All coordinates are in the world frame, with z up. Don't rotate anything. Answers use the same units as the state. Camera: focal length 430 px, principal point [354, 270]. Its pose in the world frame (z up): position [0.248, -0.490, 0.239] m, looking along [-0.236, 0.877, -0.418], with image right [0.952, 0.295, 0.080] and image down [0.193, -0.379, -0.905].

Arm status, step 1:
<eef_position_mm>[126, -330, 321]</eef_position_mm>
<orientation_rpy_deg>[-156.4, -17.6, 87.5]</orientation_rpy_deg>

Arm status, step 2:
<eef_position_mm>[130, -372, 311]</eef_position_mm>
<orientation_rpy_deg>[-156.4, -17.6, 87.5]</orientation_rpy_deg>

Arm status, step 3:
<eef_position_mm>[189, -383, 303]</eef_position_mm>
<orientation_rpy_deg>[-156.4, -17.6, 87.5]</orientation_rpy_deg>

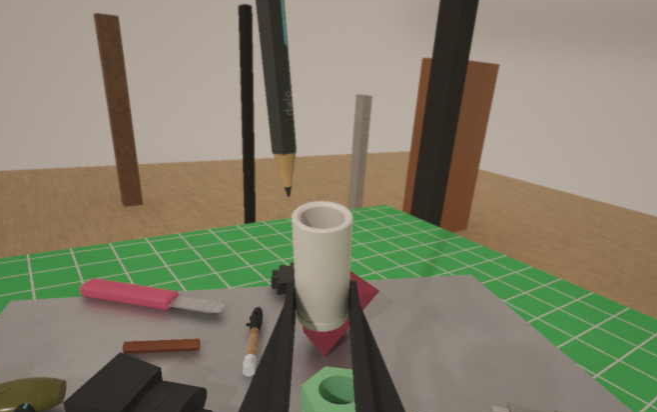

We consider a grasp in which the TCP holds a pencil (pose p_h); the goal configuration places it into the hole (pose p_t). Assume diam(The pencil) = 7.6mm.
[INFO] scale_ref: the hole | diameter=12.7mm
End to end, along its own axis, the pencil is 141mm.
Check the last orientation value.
[-156.4, -17.6, 87.5]
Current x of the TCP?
189
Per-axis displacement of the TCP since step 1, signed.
[63, -53, -18]
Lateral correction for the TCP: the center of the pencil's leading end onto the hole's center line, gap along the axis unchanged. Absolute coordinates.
[202, -389, 301]
